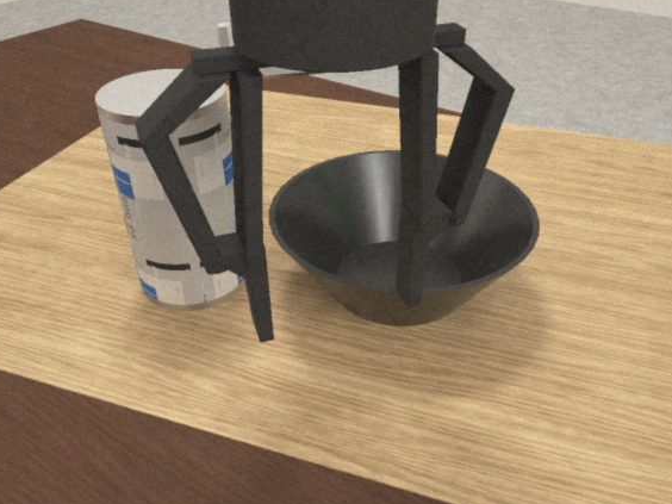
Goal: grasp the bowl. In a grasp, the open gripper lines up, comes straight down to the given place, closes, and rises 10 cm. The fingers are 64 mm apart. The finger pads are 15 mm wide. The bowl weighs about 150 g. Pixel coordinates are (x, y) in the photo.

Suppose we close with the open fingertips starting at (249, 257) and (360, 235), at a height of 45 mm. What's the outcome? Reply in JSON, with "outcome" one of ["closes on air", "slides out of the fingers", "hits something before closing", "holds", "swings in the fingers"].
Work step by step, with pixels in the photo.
Way in: clear.
The fingers overlap it by 8 mm from their tips.
Width at the pads: 9 mm
Once gripped, the pads press on it about 20° from head-on.
Weight: about 150 g
Center of mass: (399, 252), 73 mm horizontally from the middle of where it's gripped
That's more twist than the pads can resist.
Answer: {"outcome": "swings in the fingers"}
